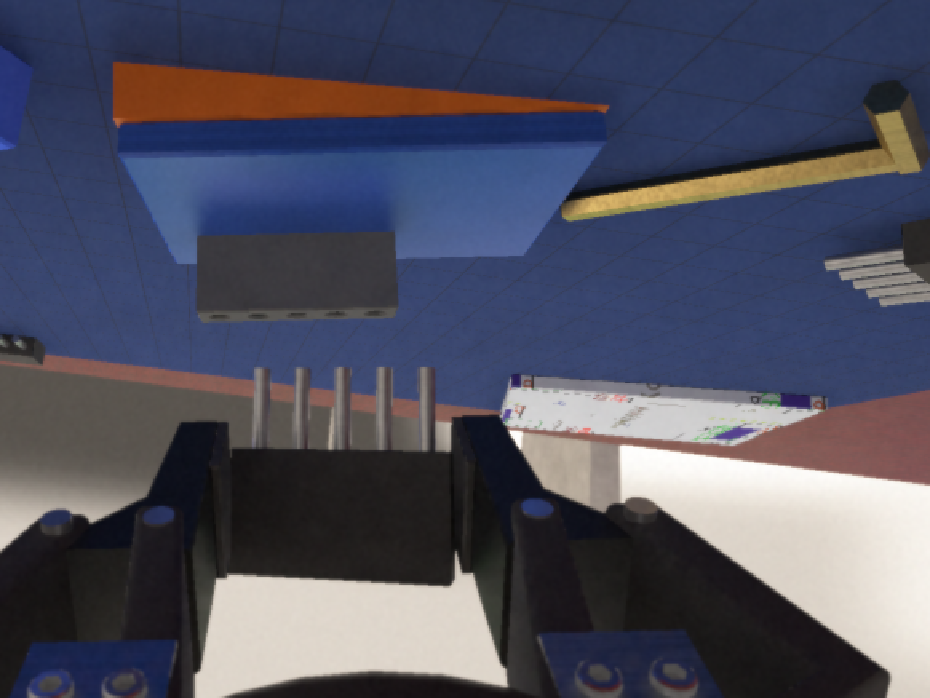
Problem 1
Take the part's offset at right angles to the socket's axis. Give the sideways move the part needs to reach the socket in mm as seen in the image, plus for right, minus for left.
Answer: -8.7 mm
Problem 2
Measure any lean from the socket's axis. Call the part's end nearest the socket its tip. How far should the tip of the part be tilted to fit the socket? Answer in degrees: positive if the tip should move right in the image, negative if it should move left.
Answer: -2°
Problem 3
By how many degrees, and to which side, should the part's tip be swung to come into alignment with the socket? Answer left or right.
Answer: 2 degrees, left
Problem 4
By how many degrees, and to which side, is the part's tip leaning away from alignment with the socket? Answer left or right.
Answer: 2 degrees, right
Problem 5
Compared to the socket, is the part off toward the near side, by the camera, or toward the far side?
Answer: Toward the near side, 9.0 mm.
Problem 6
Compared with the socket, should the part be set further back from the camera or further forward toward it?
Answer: Further back
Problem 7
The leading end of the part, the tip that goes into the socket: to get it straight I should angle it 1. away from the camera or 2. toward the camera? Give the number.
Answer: 1
